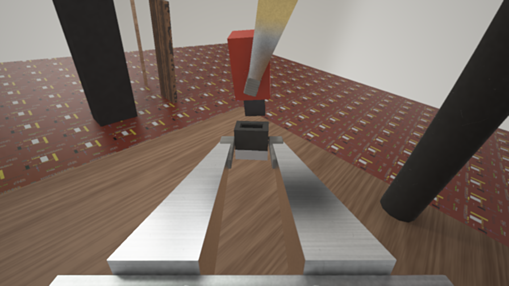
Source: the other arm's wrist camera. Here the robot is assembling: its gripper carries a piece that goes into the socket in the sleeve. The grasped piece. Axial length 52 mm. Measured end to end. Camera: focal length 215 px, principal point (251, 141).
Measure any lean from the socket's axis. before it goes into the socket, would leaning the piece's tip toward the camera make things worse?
no
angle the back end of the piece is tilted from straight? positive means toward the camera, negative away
+5.3°
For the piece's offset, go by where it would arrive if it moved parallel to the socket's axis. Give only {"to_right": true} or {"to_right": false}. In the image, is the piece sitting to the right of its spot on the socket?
{"to_right": true}
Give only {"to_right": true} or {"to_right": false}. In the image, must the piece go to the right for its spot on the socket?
{"to_right": false}
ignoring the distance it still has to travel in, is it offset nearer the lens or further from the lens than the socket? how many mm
nearer the lens, 4.6 mm
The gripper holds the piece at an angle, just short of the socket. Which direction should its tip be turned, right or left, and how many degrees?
Left, 3.7 degrees
